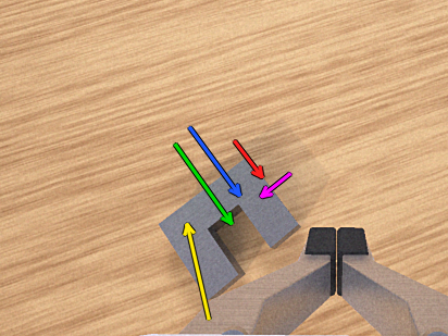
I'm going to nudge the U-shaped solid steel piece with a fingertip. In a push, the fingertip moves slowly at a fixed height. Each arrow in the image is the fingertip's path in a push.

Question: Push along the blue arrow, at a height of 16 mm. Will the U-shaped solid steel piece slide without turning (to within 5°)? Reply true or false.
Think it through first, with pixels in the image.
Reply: The push goes from (190, 128) to (239, 194).
In the image, it goes mostly down.
The center of mass is at (229, 222).
The push's line passes right of the center of mass.
Pushing down, right of the center of mass, turns it clockwise.
Answer: false
